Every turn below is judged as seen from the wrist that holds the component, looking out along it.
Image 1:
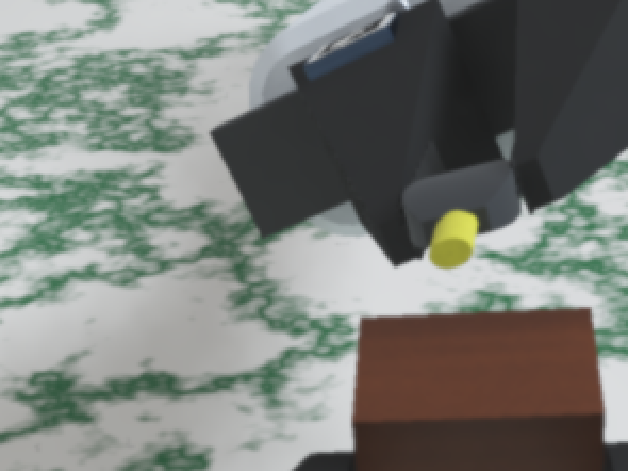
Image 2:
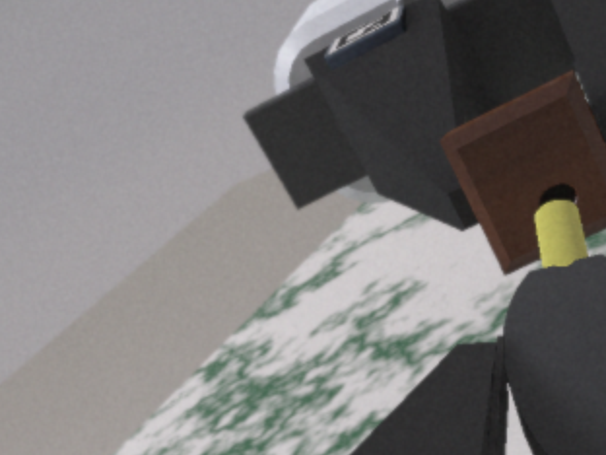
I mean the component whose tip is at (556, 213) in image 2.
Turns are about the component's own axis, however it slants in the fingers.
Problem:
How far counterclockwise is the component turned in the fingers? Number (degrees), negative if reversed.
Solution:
10
